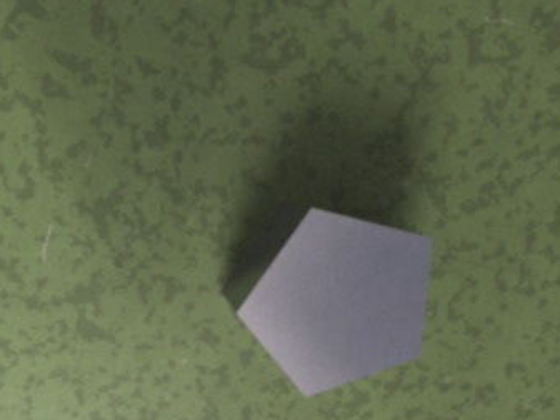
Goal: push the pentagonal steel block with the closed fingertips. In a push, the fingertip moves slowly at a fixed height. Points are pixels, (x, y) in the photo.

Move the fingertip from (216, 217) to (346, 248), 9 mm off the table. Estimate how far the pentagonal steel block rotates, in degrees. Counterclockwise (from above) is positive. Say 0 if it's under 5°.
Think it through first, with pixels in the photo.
In the photo, it goes mostly right.
The center of mass is at (323, 294). Projected to the push's height, it's at (318, 291).
The push's line passes above the center of mass.
Pushing right, above the center of mass, turns it clockwise.
Answer: -24
